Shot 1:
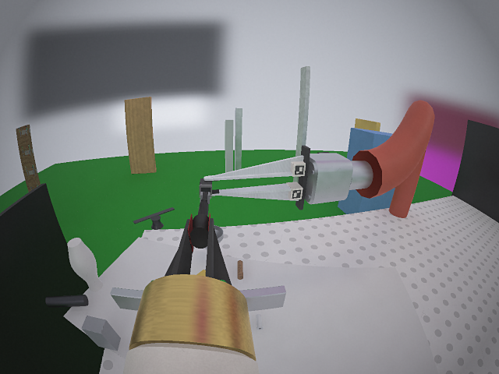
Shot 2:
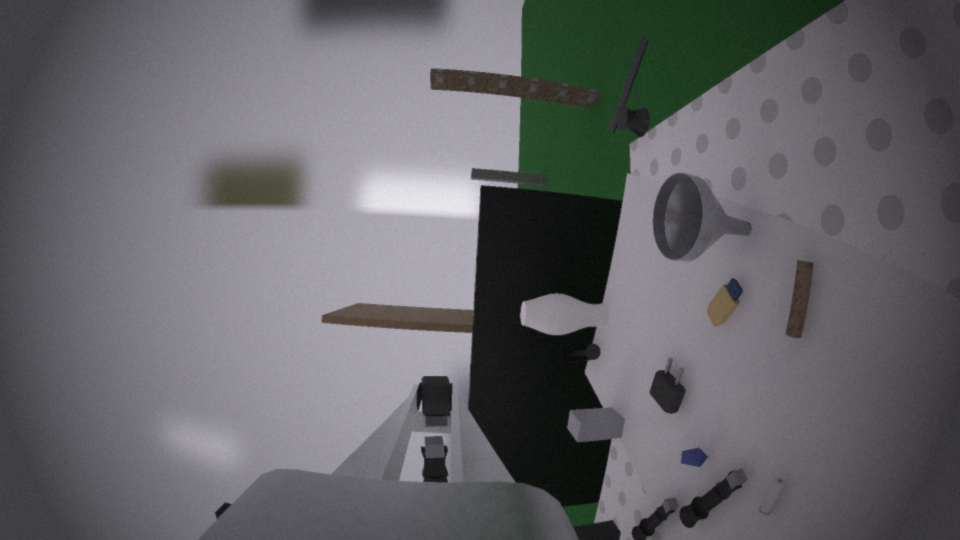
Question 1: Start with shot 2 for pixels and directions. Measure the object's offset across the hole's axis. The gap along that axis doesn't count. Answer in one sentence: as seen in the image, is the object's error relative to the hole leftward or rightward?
Its error is leftward.
